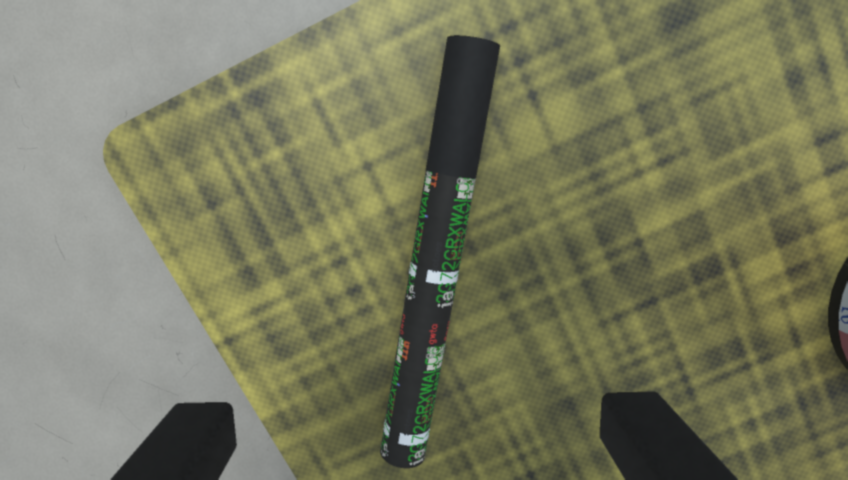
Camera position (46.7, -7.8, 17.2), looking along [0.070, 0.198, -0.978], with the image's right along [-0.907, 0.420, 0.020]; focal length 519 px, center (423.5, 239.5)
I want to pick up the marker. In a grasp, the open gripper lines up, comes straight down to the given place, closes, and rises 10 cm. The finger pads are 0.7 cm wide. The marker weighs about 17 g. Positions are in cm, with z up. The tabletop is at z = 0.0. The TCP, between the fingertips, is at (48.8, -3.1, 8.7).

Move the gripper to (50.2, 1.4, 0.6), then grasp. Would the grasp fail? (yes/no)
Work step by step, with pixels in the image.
Open fingertips: (340, 415) and (526, 410)
Their height above the table: 0.6 cm
Way in: clear.
The fingers overlap it by 1.0 cm from their tips.
Width at the pads: 1.6 cm
Once gripped, the pads press on it head-on.
Weight: about 17 g
Center of mass: (435, 264), 5.6 cm horizontally from the middle of where it's gripped
The pads can hold that.
Answer: no

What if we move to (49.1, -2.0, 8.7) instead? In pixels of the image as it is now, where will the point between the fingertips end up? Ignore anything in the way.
(428, 476)

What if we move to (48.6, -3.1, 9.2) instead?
(432, 431)

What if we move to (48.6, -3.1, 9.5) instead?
(429, 443)

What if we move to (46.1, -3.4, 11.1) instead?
(596, 424)
